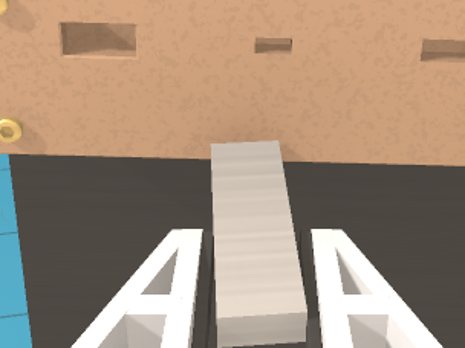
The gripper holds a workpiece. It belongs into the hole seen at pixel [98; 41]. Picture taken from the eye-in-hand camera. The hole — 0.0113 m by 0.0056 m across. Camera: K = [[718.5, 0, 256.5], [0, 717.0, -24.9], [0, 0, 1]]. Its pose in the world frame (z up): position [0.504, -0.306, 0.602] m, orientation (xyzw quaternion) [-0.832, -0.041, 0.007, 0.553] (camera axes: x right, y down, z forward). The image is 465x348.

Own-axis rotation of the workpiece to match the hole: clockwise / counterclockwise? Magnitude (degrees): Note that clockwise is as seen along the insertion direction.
2 degrees clockwise
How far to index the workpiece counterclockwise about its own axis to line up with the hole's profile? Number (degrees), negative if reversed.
-2
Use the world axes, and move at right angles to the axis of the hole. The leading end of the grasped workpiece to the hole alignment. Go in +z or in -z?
+z
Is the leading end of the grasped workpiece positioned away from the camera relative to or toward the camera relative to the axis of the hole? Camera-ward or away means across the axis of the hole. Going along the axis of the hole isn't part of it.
Away
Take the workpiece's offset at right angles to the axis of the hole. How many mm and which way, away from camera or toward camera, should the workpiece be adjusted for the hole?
15.6 mm toward the camera.
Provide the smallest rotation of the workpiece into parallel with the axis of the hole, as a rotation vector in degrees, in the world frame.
[-2, 0, -5]
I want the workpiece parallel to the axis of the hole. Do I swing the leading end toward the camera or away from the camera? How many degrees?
1 degree away
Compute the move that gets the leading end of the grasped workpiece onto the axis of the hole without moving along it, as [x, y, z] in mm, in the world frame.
[-22.8, -1.7, 19.9]
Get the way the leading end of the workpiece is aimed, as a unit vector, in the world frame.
[-0.16, 0.99, 0.04]
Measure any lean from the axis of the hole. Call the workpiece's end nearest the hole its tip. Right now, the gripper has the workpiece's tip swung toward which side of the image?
Left
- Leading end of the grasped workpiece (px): (244,155)
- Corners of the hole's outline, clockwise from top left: (60,23), (134,25), (136,57), (62,55)
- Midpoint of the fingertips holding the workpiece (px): (256,242)
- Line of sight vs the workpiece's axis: 40 degrees
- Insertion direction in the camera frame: [0.00, -0.39, 0.92]
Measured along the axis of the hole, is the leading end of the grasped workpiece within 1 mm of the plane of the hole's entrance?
Yes
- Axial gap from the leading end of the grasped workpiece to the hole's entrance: 0.7 mm
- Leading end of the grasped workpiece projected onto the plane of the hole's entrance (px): (244,152)
